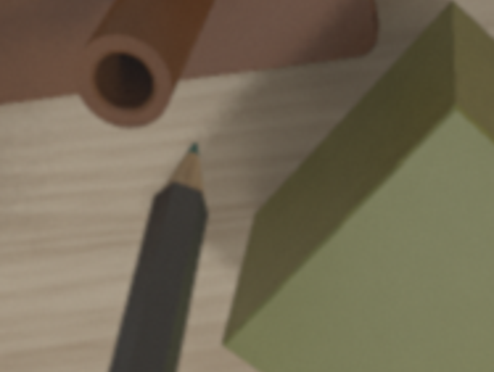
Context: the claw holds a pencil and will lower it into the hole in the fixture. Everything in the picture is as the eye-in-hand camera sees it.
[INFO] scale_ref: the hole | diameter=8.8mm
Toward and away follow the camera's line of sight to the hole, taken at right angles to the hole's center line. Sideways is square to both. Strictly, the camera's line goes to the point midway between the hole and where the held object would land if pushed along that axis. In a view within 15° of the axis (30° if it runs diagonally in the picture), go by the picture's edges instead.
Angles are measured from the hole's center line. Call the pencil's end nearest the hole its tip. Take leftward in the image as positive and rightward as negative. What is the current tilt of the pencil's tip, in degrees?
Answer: 5°
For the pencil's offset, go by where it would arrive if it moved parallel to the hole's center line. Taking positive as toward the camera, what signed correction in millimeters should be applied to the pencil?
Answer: +4 mm
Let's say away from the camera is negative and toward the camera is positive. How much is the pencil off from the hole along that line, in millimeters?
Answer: -4 mm
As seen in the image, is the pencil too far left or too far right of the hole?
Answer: Too far right
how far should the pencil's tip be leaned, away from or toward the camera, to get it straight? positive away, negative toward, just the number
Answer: +7°
